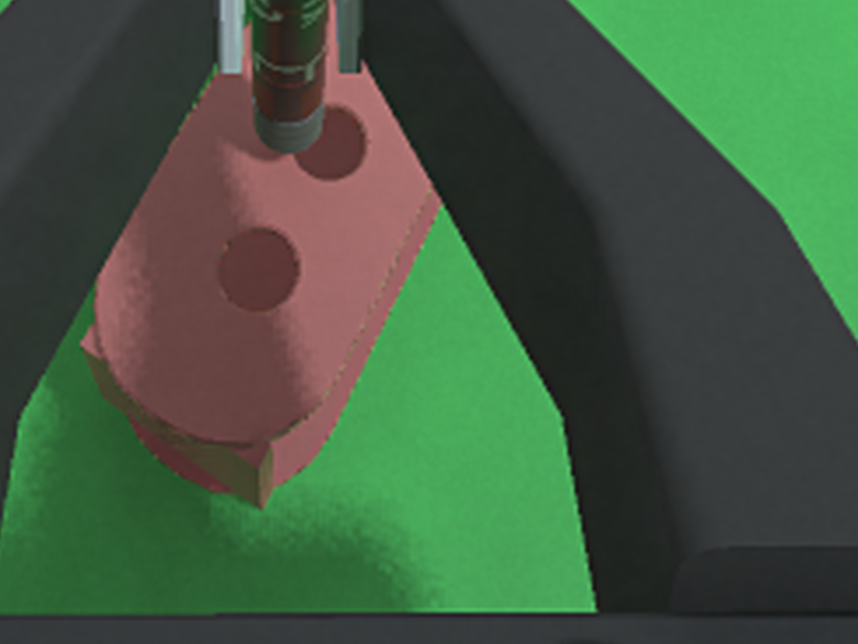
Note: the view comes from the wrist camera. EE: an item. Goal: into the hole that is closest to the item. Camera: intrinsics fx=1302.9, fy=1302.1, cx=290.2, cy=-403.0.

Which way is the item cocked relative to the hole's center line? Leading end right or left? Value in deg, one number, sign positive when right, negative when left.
0

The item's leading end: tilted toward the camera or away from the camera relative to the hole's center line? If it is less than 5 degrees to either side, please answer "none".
none

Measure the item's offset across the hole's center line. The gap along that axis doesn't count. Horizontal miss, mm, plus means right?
-5.3 mm

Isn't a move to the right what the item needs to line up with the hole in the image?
Yes

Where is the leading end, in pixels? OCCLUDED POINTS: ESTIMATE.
(288, 121)

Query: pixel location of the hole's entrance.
(328, 141)

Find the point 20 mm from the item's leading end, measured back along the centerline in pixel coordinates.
(288, 55)

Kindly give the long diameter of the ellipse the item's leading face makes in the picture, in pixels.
54

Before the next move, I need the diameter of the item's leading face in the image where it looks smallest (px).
53

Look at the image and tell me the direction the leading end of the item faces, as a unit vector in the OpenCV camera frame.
[0.00, 0.69, 0.72]

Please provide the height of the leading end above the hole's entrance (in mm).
5.6

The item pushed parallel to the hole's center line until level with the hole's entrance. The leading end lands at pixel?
(288, 138)
